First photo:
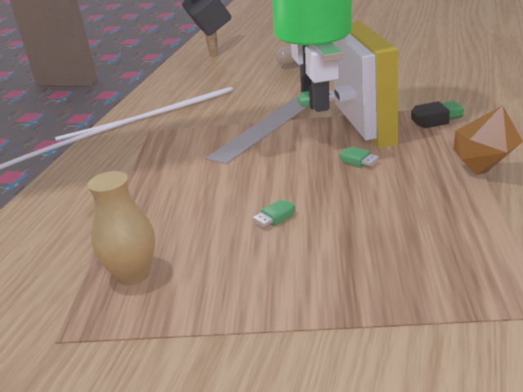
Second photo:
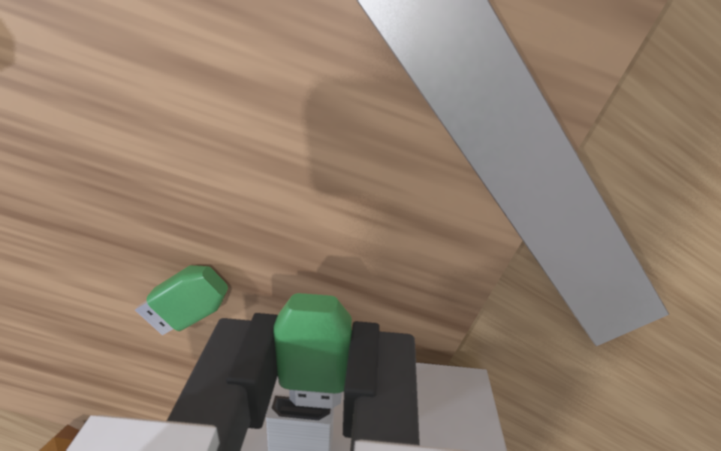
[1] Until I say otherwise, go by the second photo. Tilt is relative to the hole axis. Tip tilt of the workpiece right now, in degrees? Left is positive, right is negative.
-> -2°
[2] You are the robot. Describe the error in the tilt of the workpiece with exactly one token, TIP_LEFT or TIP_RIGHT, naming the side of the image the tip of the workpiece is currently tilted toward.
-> TIP_RIGHT
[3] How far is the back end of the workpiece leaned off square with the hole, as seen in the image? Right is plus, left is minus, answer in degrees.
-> -2°
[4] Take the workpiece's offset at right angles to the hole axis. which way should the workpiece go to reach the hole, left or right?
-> left
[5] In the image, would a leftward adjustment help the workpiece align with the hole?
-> Yes
